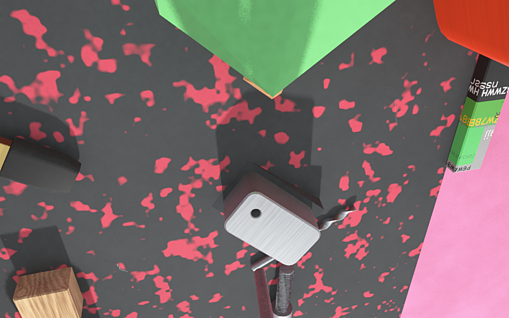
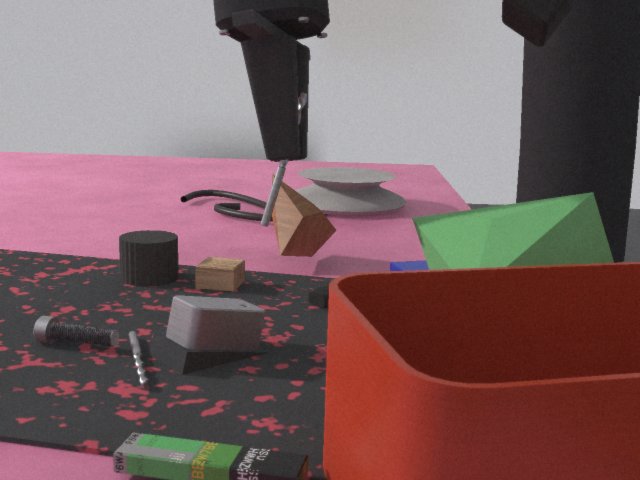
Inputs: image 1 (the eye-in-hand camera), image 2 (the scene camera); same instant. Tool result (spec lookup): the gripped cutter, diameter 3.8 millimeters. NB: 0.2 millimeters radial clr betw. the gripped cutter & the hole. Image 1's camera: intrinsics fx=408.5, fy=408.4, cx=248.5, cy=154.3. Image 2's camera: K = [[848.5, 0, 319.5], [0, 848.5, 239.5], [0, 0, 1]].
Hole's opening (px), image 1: [255, 213]
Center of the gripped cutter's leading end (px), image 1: [259, 272]
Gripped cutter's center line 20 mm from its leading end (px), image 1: [266, 313]
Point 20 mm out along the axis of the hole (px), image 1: [260, 242]
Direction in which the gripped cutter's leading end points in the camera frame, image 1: [-0.07, -0.32, 0.95]
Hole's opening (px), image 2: [244, 305]
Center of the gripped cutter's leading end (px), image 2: [264, 225]
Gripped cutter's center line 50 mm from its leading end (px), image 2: [296, 120]
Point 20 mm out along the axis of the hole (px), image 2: [252, 263]
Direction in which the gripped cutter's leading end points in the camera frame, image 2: [-0.30, 0.95, 0.11]
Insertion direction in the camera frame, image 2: [-0.20, 0.98, 0.09]
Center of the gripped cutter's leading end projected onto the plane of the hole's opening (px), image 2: [248, 305]
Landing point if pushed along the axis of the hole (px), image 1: [251, 210]

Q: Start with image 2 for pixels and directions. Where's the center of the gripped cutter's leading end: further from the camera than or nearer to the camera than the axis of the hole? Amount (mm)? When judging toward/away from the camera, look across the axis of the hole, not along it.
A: Further, 1.5 mm

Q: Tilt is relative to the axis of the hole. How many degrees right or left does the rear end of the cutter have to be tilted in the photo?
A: 6° left.

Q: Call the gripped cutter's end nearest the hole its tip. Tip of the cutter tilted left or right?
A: Left

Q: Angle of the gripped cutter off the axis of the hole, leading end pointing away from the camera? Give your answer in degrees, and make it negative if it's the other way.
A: 2

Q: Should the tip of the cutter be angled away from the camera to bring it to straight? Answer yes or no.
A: no

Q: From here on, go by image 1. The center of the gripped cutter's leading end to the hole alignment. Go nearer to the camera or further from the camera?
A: Further

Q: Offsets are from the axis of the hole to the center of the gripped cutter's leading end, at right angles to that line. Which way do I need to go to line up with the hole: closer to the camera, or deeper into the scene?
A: Deeper into the scene.
